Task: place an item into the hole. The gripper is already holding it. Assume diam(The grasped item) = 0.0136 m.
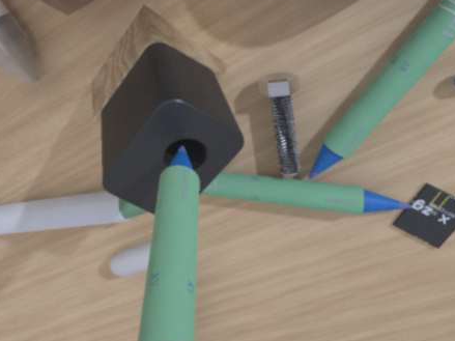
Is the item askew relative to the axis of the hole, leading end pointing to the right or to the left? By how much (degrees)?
right, 11°
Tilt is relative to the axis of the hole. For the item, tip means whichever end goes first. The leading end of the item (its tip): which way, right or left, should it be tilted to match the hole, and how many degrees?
Left, 11°
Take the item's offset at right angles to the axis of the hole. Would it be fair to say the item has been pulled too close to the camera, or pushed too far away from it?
pulled
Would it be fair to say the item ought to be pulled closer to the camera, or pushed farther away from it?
pushed
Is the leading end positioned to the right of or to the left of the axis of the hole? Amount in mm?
left, 0.3 mm
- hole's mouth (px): (185, 157)
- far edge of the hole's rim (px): (189, 172)
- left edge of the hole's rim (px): (165, 161)
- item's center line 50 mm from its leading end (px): (173, 245)
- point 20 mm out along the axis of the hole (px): (194, 190)
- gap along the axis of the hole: 2.7 mm
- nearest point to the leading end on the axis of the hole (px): (186, 161)
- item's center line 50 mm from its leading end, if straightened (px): (208, 246)
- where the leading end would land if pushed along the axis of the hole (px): (181, 143)
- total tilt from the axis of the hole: 11°
